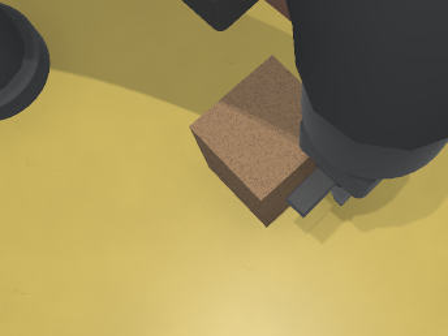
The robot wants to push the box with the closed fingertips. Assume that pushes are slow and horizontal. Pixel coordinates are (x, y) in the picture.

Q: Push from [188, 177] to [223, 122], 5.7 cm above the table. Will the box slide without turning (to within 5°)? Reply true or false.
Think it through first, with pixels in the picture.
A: In the picture, it goes mostly up.
The center of mass is at [269, 148]. Projected to the push's height, it's at [268, 137].
The push's line passes left of the center of mass.
Pushing up, left of the center of mass, turns it clockwise.
Answer: false
